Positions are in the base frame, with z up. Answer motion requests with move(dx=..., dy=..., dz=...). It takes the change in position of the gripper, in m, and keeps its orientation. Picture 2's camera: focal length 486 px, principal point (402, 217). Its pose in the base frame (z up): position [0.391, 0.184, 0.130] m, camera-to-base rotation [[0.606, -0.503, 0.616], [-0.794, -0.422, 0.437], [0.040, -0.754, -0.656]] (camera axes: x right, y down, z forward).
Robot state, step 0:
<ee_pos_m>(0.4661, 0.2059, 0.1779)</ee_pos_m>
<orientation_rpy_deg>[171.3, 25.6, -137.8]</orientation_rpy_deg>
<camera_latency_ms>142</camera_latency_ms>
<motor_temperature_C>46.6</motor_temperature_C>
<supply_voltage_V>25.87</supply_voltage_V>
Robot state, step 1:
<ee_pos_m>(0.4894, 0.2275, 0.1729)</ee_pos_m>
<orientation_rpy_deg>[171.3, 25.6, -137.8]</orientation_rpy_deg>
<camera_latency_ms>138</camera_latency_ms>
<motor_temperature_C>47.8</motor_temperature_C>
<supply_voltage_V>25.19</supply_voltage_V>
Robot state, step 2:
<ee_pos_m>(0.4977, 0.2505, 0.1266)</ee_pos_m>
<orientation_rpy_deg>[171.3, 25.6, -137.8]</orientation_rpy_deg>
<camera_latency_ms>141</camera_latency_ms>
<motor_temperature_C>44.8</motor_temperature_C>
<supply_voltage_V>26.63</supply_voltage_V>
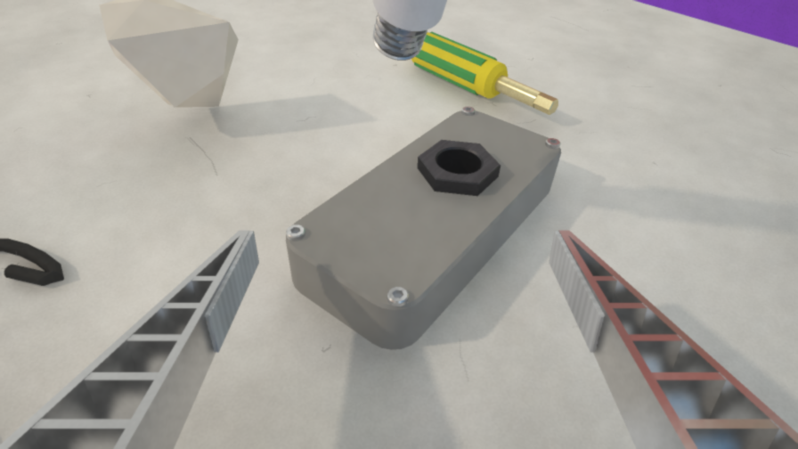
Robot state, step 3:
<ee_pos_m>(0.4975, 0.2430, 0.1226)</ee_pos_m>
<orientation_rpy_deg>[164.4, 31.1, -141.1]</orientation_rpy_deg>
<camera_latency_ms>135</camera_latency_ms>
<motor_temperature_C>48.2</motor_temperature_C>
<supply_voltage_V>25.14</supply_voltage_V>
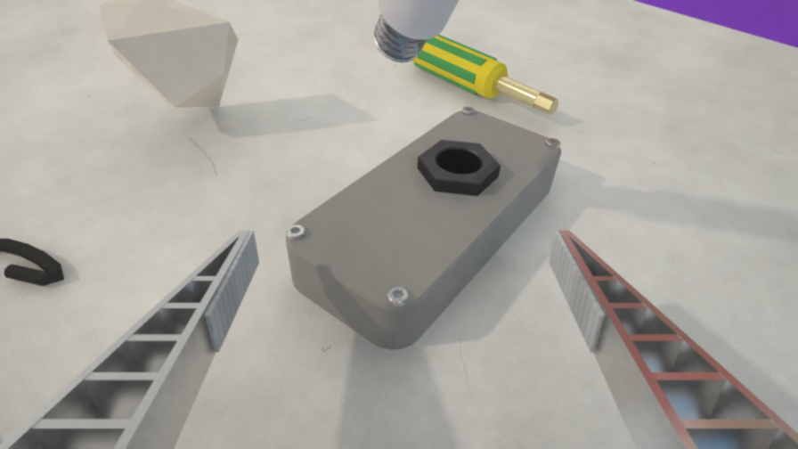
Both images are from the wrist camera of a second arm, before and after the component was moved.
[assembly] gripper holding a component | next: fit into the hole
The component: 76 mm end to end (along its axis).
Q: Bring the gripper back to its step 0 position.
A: move(dx=-0.0314, dy=-0.0371, dz=0.0553)
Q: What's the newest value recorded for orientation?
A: [164.4, 31.1, -141.1]
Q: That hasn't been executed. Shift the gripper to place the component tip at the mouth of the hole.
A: move(dx=0.0181, dy=-0.0180, dz=-0.0457)
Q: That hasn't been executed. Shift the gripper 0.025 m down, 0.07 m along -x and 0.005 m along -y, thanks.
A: move(dx=-0.0700, dy=-0.0050, dz=-0.0250)
